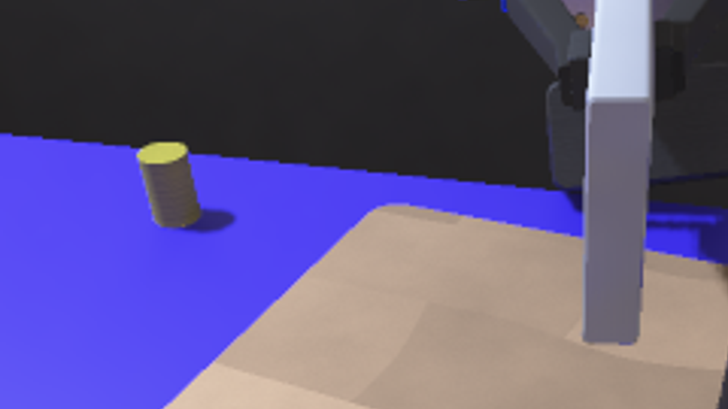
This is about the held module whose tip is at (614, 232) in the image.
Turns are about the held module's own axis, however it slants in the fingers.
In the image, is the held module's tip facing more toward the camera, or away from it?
Toward
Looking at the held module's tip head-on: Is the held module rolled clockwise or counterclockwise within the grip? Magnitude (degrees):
Clockwise, 8°
